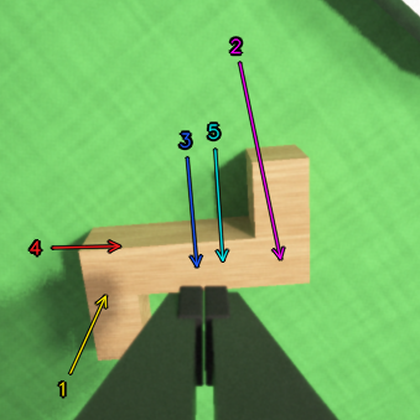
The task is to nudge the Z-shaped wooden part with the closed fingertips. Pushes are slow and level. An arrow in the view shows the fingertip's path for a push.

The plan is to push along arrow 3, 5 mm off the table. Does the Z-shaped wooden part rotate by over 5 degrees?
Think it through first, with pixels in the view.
The push goes from (187, 157) to (196, 266).
In the view, it goes mostly down.
The center of mass is at (195, 253). Projected to the push's height, it's at (195, 245).
The push's line passes through the center of mass.
Pushing down, through the center of mass, slides it with almost no turn.
Answer: No.
